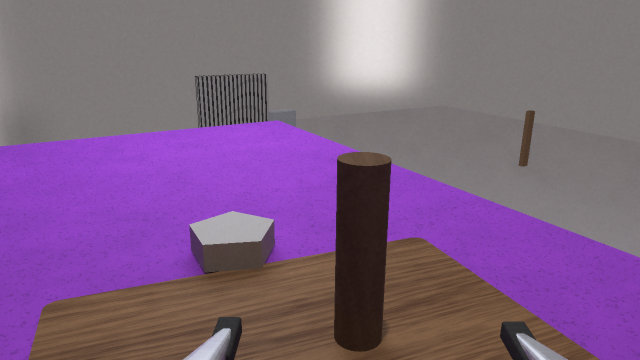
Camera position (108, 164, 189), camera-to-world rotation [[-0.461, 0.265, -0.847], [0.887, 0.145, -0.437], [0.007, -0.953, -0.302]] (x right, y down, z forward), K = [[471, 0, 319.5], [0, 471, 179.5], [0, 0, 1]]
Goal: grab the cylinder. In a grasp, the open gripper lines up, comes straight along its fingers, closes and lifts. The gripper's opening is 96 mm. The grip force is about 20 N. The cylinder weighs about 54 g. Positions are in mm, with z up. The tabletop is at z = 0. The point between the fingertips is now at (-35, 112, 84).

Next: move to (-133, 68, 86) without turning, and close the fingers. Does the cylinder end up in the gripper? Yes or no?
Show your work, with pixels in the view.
Open fingertips: (280, 214) and (443, 216)
Their height above the table: 86 mm
Way in: clear.
The fingers overlap it by 13 mm from their tips.
Width at the pads: 29 mm
Once gripped, the pads press on it about 15° from head-on.
Weight: about 54 g
Center of mass: (360, 252)
The pads can hold that.
Answer: Yes

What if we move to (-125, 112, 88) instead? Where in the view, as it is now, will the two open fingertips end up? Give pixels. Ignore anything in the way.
(343, 229) and (524, 231)

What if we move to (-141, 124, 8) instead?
(368, 346) and (529, 349)
